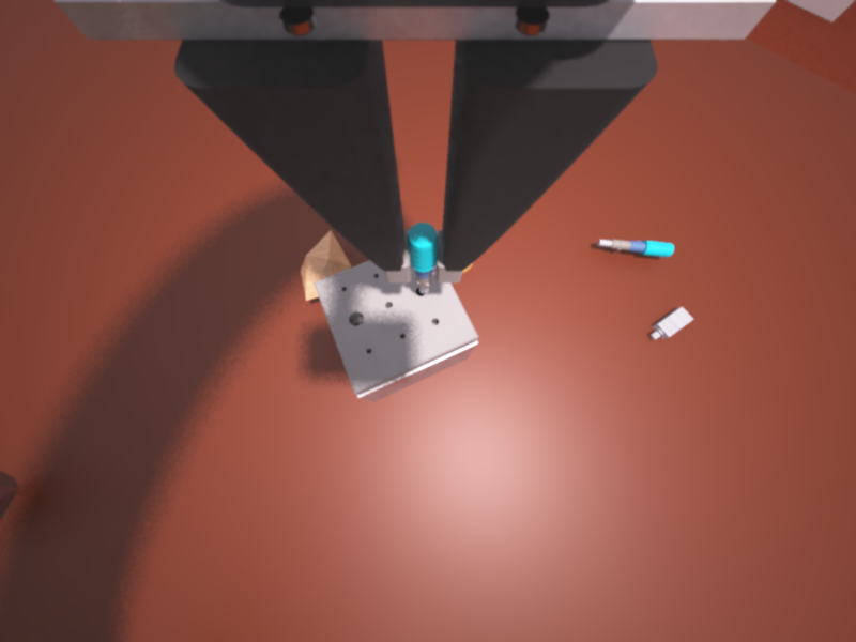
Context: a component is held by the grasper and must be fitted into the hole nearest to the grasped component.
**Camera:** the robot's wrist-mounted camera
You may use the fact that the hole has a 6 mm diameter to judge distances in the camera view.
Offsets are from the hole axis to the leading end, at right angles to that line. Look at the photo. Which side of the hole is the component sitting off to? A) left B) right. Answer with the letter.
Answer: B

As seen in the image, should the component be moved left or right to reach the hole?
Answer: Left

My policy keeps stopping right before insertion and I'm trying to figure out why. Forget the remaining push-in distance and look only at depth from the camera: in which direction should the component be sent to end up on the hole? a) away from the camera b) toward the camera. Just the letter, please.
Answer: a

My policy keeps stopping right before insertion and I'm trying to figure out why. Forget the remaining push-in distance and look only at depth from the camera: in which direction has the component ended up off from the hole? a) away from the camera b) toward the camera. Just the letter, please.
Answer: b
